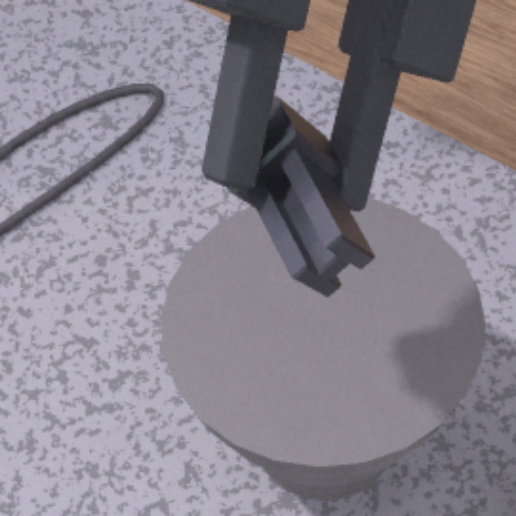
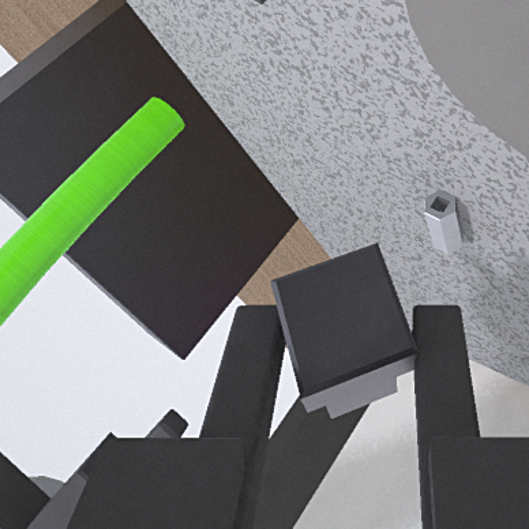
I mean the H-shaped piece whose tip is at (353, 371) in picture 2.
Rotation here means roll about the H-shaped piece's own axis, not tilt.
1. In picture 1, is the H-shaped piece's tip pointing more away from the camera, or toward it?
toward
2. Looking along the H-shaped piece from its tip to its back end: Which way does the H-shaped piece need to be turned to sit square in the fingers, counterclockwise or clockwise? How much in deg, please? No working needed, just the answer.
20° counterclockwise
